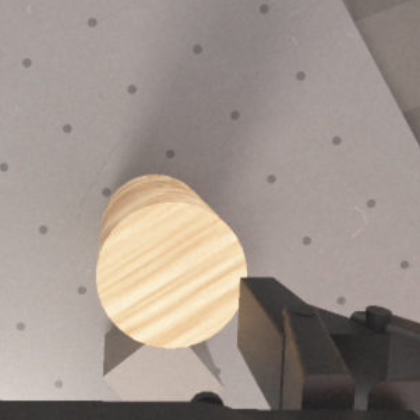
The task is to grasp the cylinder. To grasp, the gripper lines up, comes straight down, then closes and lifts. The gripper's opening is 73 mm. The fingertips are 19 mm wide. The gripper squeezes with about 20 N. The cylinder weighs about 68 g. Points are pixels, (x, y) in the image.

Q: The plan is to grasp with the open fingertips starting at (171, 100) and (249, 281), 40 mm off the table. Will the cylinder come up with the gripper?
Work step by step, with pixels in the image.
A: Way in: clear.
The fingers overlap it by 23 mm from their tips.
They only catch its edge, so the first finger pushes it aside.
Answer: No
